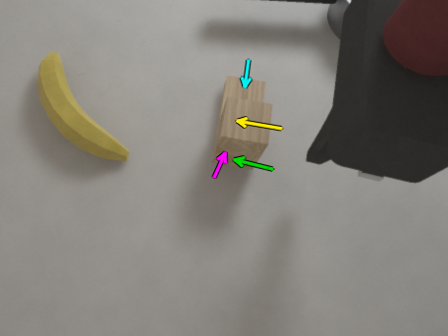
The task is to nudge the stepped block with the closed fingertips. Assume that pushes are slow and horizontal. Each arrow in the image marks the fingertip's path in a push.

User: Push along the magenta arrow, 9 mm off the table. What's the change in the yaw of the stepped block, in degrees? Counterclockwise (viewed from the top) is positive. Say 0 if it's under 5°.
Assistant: 0

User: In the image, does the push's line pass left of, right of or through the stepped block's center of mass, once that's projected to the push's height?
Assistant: Through it

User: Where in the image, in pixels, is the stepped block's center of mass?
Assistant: (240, 125)

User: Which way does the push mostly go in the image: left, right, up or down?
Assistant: up

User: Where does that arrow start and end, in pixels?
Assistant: From (214, 176) to (224, 153)
